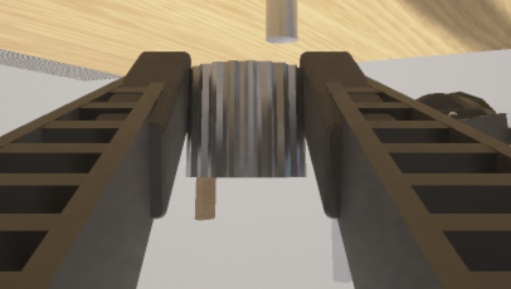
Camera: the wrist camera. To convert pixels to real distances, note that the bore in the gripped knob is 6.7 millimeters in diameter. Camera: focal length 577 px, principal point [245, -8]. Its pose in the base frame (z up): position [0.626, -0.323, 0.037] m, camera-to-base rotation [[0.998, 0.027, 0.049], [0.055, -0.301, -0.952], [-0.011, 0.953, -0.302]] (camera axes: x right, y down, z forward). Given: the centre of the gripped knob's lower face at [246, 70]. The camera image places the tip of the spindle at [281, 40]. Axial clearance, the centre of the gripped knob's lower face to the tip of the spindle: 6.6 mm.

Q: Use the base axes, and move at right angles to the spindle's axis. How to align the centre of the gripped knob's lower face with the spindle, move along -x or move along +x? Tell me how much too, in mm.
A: 7.1 mm +x
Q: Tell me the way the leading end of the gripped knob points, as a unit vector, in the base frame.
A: [-0.01, 0.00, -1.00]
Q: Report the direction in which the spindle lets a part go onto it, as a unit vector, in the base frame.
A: [0.00, 0.00, -1.00]
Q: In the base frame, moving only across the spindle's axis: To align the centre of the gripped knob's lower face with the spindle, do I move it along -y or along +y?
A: -y
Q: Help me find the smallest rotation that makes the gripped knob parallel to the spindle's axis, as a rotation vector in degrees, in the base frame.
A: [0, -1, 0]
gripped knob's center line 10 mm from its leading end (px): [246, 124]
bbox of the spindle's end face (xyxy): [265, 36, 297, 43]
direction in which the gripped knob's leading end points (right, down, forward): [0.00, -0.95, 0.30]
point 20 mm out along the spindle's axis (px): [282, 144]
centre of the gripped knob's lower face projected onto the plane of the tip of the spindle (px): [246, 37]
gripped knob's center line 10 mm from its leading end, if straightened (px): [245, 124]
